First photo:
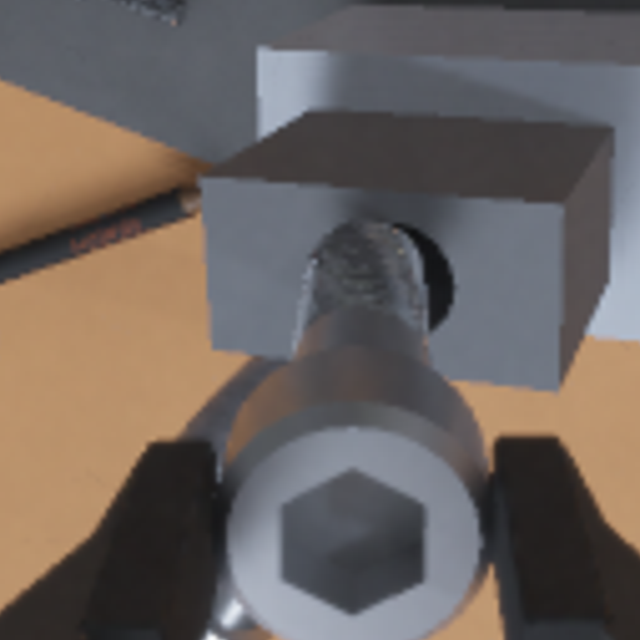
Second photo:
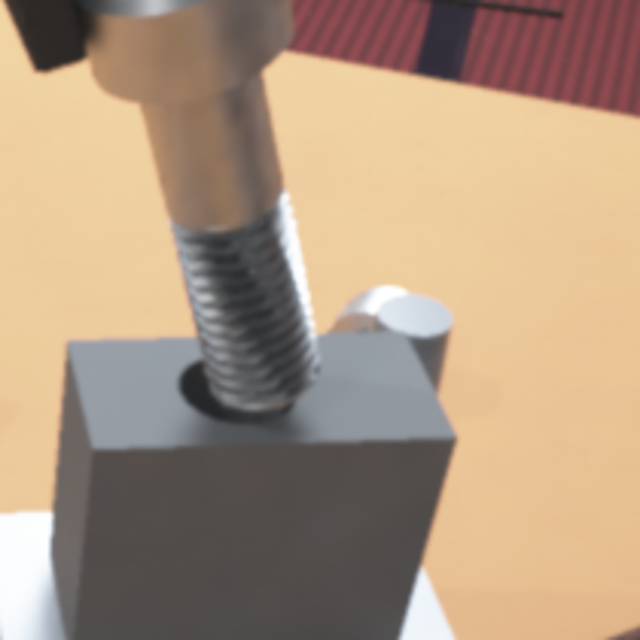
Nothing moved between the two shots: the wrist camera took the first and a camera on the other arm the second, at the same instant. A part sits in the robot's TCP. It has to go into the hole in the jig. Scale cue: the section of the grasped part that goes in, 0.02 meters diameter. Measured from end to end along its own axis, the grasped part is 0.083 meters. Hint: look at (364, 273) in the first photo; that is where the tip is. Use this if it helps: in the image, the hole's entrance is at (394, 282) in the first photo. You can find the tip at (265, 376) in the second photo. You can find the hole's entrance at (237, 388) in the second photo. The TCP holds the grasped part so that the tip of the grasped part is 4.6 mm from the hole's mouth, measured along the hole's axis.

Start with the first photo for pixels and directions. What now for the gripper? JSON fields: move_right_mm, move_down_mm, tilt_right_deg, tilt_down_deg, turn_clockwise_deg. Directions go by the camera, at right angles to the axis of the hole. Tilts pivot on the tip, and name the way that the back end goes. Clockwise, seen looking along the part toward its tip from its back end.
{"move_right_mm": 3.8, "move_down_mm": 2.7, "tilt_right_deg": -18, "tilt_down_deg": 1, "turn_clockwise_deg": 0}
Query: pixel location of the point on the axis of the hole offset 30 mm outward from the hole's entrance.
(332, 351)
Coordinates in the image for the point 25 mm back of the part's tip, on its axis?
(362, 331)
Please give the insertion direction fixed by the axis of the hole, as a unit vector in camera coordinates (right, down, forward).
[0.32, -0.29, 0.90]
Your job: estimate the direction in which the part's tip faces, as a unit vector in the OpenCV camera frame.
[0.00, -0.29, 0.96]
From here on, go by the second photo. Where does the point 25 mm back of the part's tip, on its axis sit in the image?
(240, 264)
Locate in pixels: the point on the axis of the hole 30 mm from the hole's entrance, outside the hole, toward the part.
(261, 245)
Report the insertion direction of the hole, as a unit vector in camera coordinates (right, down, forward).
[-0.03, 0.75, 0.66]
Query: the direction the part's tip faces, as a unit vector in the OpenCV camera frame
[0.29, 0.70, 0.66]
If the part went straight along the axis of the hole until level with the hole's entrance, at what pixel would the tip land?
(261, 397)
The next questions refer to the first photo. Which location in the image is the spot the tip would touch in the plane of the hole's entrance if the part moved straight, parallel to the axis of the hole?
(373, 264)
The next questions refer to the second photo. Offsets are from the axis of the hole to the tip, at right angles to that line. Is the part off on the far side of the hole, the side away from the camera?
No
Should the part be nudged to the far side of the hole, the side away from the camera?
Yes
